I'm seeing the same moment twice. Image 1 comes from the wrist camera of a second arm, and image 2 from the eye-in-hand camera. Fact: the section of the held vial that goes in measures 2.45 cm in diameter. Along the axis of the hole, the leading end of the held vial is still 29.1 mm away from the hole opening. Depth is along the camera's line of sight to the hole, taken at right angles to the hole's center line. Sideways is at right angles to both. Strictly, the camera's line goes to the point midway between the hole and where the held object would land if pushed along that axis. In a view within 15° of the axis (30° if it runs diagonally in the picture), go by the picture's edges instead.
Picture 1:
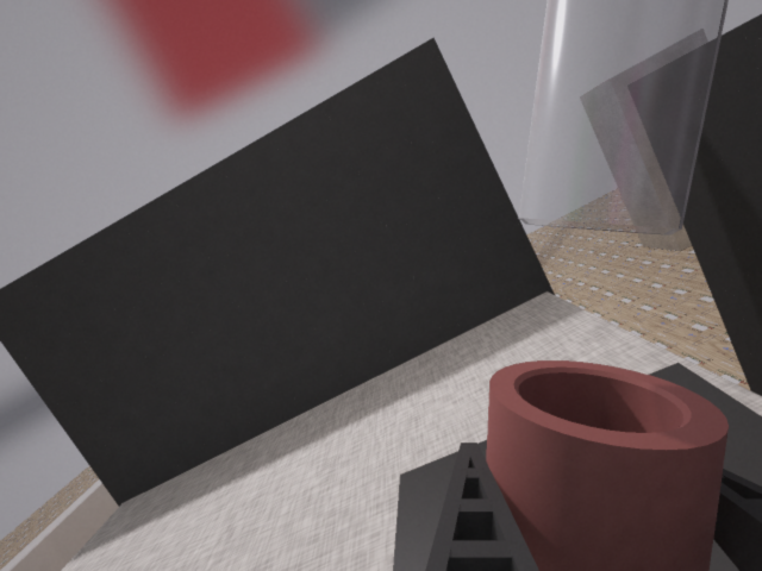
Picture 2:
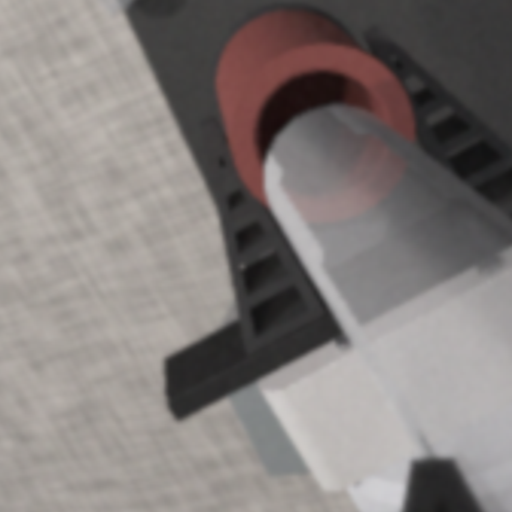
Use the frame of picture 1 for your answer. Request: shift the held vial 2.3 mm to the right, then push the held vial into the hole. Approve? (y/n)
No. Tilt the held vial's tail end 5° to the left, pivoting on its tip. Then make that move, and guide it straight in.
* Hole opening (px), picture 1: [594, 393]
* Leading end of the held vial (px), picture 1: [592, 229]
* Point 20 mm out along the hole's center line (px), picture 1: [603, 283]
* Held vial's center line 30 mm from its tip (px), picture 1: [624, 38]
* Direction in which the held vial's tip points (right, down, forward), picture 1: [-0.07, 0.98, 0.18]
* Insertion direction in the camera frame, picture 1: [0.00, 0.99, 0.15]
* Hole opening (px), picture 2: [322, 134]
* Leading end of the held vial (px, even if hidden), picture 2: [334, 174]
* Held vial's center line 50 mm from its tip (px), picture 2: [431, 283]
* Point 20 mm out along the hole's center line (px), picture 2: [339, 161]
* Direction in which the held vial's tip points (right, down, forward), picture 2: [-0.07, -0.17, 0.98]
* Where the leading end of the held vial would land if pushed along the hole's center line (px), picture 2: [310, 133]
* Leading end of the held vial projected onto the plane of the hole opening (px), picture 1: [580, 390]
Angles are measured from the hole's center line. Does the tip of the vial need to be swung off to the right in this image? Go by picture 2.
Yes.
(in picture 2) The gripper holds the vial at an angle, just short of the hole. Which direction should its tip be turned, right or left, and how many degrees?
Right, 4 degrees
